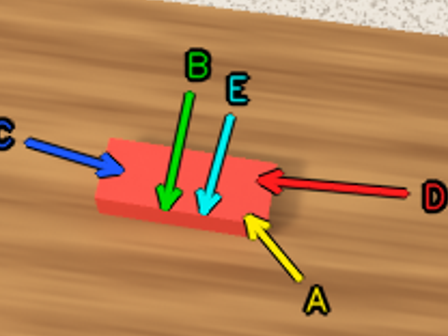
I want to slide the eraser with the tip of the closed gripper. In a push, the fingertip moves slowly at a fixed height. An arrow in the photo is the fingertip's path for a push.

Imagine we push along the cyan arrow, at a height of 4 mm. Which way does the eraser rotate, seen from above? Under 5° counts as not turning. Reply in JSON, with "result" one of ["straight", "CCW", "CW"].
{"result": "CW"}
